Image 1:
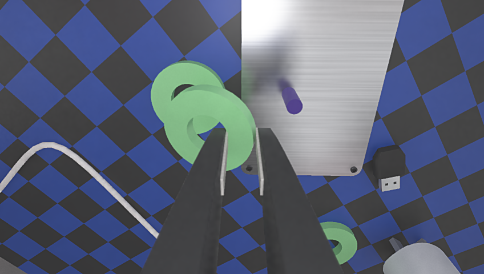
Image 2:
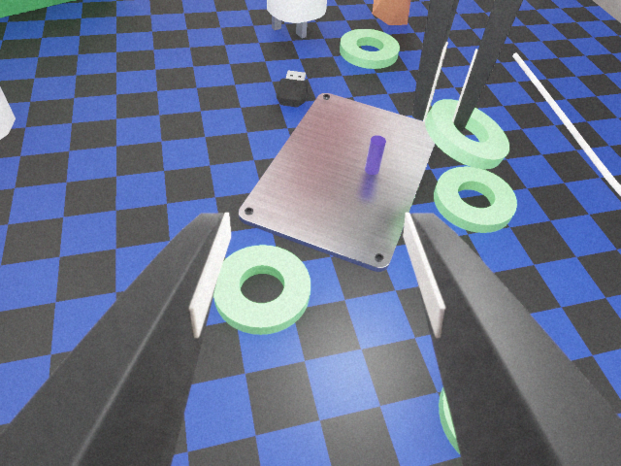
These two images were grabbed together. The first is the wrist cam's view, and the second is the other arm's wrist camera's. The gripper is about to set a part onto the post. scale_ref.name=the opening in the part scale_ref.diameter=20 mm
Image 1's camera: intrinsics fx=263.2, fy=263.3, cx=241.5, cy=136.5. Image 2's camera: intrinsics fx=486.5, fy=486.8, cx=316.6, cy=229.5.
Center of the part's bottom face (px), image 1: (212, 127)
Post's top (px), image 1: (294, 106)
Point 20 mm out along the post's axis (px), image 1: (302, 122)
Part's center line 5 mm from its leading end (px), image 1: (208, 132)
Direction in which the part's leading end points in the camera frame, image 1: [0.26, -0.53, 0.81]
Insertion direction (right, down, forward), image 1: [0.02, -0.45, 0.89]
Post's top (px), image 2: (378, 140)
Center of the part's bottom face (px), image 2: (463, 138)
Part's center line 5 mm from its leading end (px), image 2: (468, 130)
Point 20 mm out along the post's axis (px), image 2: (385, 108)
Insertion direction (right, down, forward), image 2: [-0.07, 0.64, 0.77]
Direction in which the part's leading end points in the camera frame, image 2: [-0.34, 0.61, 0.72]
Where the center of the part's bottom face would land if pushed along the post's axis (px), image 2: (456, 156)
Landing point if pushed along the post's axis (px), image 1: (214, 117)

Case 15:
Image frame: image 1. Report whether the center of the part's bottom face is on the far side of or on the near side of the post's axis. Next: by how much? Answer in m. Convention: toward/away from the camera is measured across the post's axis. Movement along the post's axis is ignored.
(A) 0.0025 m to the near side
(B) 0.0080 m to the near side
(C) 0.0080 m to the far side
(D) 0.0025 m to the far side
D

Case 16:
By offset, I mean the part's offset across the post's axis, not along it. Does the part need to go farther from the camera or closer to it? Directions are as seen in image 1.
Closer to the camera, by 2.5 mm.

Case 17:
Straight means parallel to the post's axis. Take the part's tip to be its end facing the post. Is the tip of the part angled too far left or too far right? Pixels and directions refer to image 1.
Too far right

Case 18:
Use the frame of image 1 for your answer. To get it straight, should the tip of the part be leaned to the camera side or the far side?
Lean it 5° to the far side.

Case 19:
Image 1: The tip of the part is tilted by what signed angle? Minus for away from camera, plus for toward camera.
+5°

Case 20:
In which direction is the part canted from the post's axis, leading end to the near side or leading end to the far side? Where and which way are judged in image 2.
Near side

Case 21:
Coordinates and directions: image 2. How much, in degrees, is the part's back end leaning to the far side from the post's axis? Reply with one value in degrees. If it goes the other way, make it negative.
6
